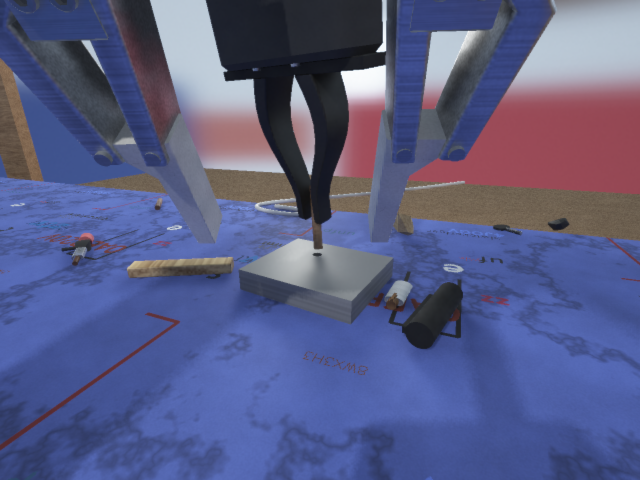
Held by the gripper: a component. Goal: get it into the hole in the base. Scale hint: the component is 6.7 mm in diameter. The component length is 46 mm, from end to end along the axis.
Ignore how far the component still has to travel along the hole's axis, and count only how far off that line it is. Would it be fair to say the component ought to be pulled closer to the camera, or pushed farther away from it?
pulled
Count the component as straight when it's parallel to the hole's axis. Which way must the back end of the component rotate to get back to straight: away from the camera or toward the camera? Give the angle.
Toward the camera, 12.2°
